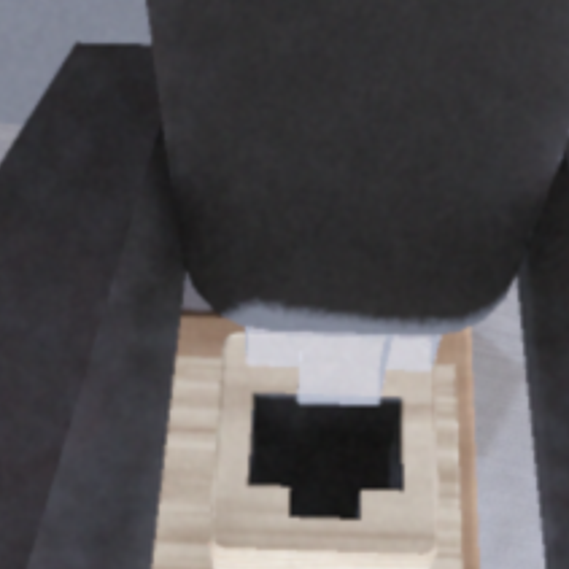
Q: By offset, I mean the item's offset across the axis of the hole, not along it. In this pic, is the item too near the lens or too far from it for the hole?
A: Too far
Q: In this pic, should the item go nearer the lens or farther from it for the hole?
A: Nearer
